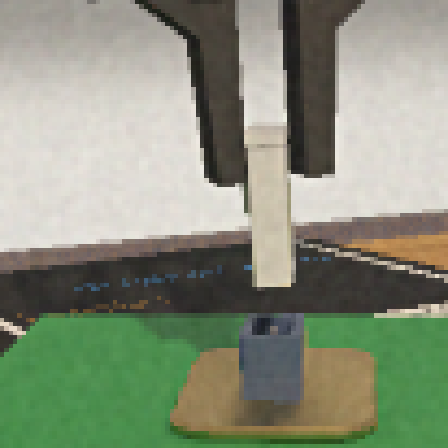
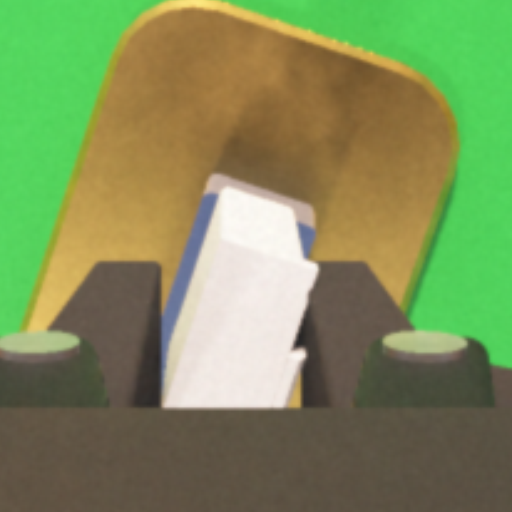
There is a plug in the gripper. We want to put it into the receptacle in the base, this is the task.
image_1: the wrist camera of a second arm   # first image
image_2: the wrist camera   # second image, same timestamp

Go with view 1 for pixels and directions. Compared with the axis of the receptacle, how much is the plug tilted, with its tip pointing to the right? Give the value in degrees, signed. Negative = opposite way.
2
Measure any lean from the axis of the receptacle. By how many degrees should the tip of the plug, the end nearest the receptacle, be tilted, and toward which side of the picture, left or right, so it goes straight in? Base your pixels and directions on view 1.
2° to the left
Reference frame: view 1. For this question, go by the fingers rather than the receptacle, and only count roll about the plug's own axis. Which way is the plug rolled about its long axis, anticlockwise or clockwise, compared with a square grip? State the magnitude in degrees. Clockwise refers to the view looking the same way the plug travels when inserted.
clockwise, 18°
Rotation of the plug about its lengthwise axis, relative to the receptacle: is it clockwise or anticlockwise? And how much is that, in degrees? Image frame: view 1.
0°
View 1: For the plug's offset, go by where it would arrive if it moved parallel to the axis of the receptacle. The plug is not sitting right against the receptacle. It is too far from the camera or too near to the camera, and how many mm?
Too near to the camera, by 4.8 mm.
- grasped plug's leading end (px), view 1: (275, 279)
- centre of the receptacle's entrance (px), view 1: (273, 324)
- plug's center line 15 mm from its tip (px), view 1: (270, 197)
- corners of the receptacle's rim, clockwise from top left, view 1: (256, 314), (295, 314), (291, 334), (250, 334)
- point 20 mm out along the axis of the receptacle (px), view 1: (271, 218)
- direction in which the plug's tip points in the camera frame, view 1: [0.08, 0.98, 0.18]
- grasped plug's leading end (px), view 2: (231, 280)
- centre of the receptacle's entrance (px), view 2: (226, 309)
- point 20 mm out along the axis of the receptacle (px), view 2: (217, 365)
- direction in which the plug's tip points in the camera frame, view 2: [0.00, -0.09, 1.00]
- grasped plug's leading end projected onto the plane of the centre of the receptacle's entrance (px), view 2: (234, 259)
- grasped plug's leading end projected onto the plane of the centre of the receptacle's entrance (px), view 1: (276, 330)
